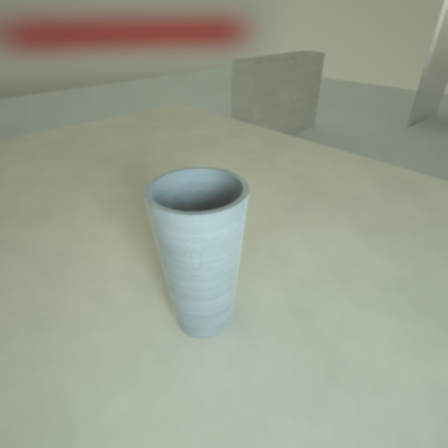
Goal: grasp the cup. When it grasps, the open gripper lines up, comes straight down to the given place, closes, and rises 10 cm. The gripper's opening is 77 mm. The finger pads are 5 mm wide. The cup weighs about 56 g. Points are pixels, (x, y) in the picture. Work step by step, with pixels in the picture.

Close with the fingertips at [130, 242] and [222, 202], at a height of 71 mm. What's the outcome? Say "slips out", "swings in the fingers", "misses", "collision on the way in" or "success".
Way in: clear.
The fingers overlap it by 37 mm from their tips.
They meet a corner or a slope.
That's too steep for friction to hold.
Answer: slips out
